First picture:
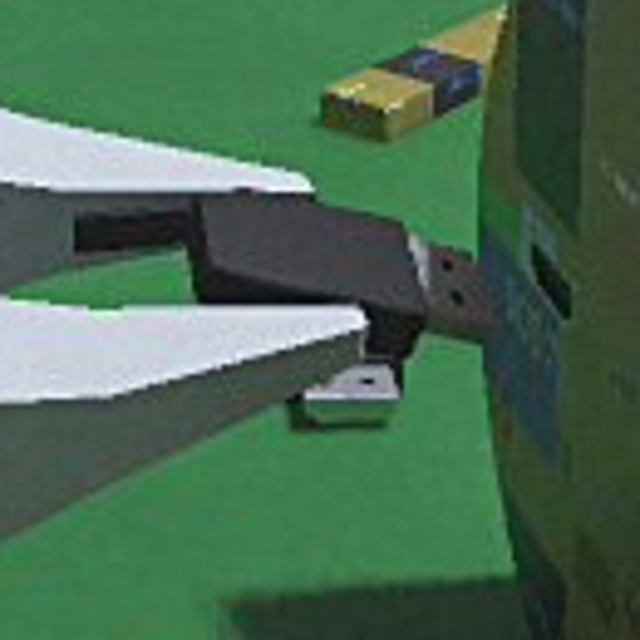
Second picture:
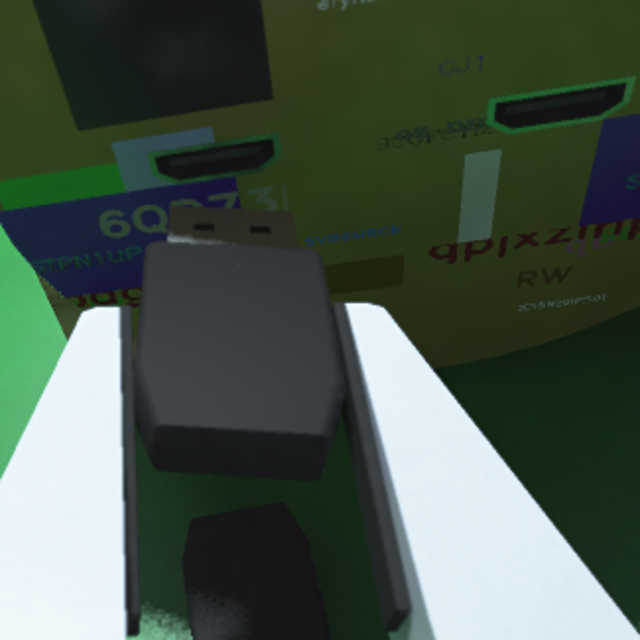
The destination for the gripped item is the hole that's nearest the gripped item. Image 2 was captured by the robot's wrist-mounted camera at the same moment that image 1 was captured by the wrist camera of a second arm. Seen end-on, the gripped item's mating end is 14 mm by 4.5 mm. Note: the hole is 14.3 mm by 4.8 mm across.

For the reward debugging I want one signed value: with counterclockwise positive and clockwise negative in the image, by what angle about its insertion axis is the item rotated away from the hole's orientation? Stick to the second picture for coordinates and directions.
-12°
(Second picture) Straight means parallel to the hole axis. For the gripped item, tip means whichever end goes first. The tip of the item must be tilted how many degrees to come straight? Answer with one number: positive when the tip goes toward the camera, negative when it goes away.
+17°
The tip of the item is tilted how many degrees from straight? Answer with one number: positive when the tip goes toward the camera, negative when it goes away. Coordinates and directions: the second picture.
-17°
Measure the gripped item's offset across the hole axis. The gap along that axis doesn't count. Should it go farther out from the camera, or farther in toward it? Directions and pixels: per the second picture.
Farther in toward the camera, 1.1 mm.
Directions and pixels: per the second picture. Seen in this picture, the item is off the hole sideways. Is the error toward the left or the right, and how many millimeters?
Toward the right, 0.8 mm
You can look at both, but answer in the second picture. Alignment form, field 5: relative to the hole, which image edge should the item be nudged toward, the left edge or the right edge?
Left edge
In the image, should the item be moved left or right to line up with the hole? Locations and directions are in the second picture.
Left
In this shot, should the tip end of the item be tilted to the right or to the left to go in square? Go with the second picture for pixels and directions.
It should be tilted to the left.
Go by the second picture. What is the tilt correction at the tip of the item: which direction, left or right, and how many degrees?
Left, 3°
